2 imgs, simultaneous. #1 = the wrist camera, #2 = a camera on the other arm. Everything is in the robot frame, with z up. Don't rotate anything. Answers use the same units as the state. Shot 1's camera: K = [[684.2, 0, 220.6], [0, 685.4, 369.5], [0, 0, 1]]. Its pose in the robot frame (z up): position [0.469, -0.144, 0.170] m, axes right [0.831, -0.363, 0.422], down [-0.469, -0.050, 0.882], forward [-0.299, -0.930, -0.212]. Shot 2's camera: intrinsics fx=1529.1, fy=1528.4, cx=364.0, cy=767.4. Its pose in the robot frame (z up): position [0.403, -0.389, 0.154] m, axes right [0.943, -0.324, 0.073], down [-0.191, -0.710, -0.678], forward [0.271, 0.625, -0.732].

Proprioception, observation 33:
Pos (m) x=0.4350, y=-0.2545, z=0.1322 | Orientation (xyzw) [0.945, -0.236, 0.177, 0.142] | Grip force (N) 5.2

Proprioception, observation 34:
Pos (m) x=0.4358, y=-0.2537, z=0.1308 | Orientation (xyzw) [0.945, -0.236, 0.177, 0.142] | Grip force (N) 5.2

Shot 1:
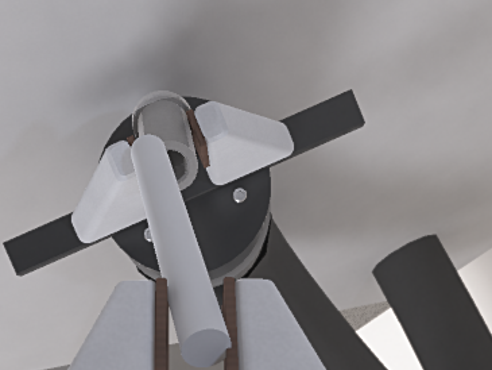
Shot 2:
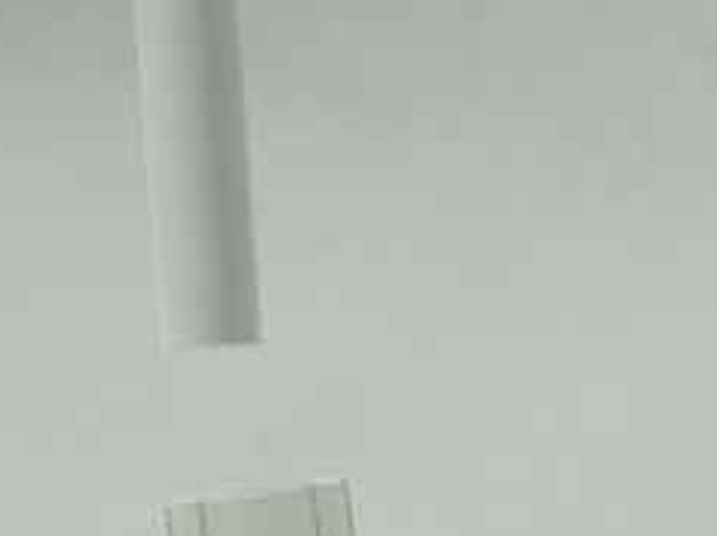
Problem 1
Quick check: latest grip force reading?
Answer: 5.2 N
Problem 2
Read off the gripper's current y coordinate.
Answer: -0.2537 m
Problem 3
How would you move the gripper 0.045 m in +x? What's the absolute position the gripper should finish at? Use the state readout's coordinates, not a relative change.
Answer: x=0.4808, y=-0.2537, z=0.1308
